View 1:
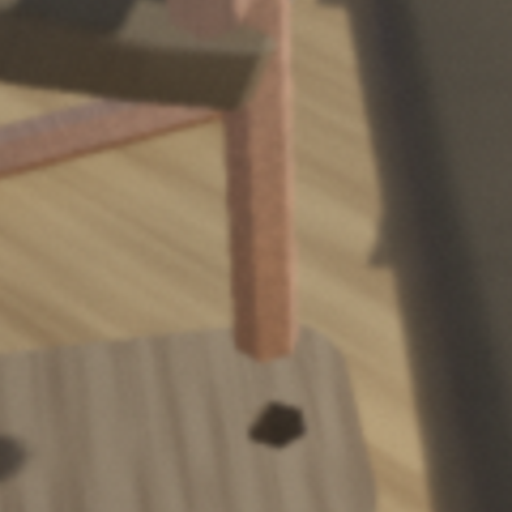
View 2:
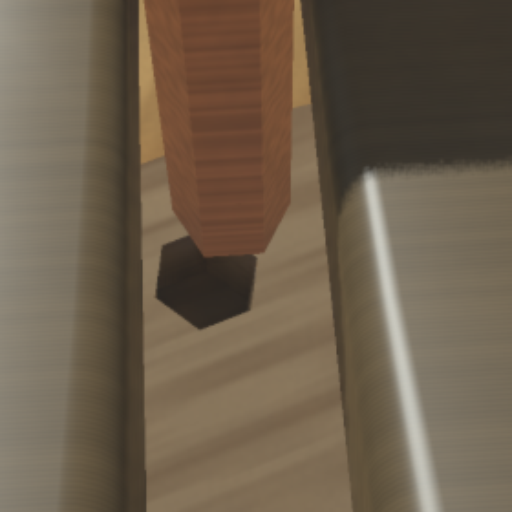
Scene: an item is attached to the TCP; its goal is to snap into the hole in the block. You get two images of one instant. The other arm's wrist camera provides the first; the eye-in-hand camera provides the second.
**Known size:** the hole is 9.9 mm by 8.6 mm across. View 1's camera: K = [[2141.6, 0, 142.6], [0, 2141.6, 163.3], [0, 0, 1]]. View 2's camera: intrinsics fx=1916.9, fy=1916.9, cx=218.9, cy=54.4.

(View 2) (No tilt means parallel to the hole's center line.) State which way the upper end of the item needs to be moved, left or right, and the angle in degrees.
Right, 5 degrees
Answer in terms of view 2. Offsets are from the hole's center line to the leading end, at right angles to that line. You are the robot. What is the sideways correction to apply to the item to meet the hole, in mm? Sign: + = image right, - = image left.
-1.1 mm
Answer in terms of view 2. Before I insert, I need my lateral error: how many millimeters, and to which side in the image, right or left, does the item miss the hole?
1.1 mm, right
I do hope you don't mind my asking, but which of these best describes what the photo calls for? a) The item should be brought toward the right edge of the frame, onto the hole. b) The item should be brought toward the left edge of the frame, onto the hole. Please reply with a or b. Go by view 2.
b
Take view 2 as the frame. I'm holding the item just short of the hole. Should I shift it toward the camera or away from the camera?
I should shift it away from the camera.
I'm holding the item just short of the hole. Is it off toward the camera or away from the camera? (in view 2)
It's off toward the camera.
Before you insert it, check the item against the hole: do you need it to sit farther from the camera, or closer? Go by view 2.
Farther
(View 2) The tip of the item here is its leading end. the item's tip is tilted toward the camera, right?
no
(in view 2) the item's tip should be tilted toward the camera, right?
yes
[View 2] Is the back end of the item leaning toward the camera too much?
Yes
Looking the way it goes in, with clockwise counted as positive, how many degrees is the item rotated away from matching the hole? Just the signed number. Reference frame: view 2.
+20
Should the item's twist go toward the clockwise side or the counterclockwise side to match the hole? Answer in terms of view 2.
counterclockwise
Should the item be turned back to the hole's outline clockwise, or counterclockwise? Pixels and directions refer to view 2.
counterclockwise
